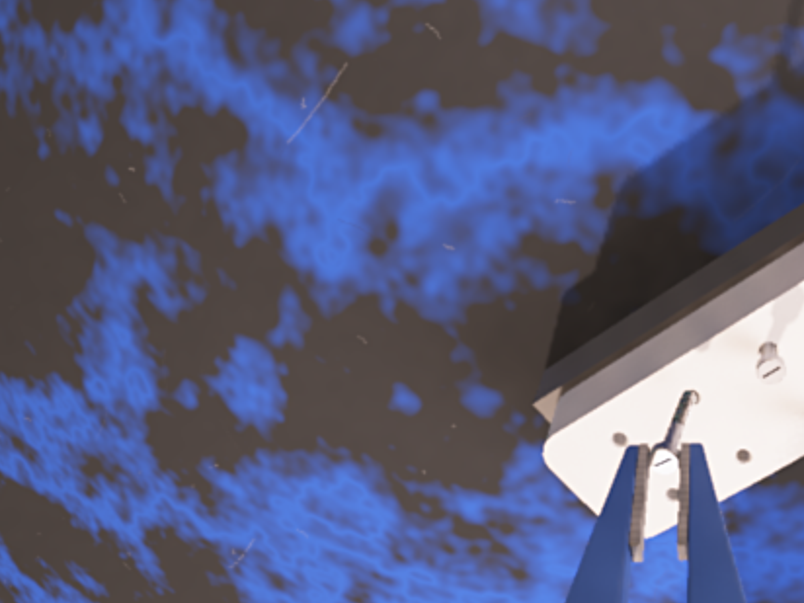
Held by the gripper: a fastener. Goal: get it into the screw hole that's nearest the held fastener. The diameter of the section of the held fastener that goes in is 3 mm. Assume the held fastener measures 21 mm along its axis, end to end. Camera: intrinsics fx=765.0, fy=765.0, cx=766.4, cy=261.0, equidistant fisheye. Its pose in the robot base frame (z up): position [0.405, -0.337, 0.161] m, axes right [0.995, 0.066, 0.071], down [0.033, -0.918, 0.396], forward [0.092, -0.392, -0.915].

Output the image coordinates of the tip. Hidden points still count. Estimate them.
(688, 395)
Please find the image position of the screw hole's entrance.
(690, 397)
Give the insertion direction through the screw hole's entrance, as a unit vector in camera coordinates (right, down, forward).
[-0.07, -0.40, 0.92]
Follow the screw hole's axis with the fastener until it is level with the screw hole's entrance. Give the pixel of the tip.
(689, 380)
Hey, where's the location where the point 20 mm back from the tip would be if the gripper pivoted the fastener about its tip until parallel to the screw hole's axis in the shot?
(687, 459)
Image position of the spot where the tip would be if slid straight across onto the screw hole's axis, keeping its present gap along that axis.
(690, 412)
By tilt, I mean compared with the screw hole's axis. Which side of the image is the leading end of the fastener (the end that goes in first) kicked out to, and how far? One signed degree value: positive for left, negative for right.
-11°
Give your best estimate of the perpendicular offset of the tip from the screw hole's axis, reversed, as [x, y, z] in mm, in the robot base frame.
[0.4, -4.0, 0.0]
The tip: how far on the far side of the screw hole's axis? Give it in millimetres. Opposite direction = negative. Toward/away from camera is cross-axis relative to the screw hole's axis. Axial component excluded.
-4.0
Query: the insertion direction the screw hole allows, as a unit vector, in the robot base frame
[0.00, 0.00, -1.00]
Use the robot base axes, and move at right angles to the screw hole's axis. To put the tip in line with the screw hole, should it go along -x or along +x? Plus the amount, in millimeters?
+x, 0.4 mm
